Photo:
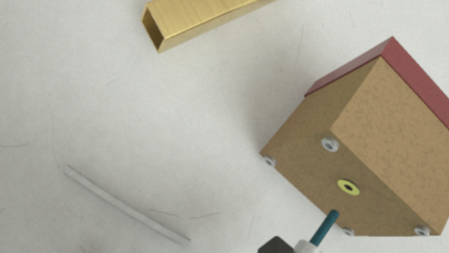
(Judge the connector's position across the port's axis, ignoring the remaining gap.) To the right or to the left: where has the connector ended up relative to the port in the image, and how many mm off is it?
To the right, 1.1 mm

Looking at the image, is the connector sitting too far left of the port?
No
